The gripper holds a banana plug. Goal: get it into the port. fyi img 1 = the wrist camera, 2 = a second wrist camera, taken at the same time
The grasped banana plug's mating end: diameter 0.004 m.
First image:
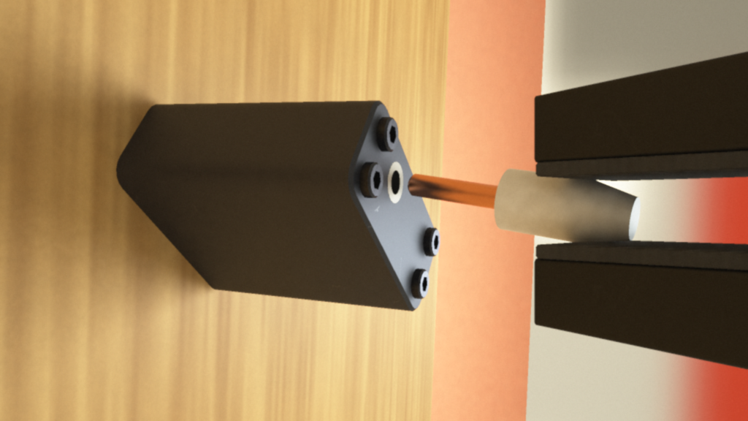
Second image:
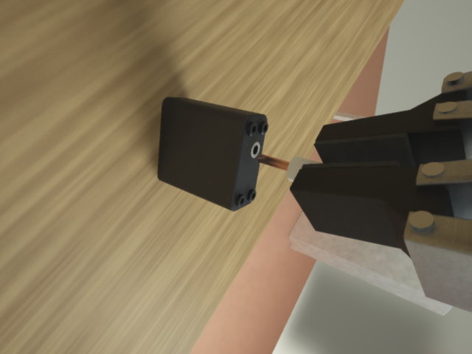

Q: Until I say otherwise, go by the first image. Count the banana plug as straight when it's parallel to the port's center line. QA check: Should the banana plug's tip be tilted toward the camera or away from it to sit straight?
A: The tip should be tilted 8° toward the camera.
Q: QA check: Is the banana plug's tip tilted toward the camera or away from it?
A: The tip is tilted 8° away from the camera.
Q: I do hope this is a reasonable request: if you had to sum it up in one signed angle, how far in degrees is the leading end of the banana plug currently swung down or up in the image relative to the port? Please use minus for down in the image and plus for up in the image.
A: +6°
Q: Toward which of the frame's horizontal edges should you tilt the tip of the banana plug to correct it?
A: Toward the bottom edge
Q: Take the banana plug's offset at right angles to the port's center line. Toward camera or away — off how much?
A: 4 mm away from the camera.
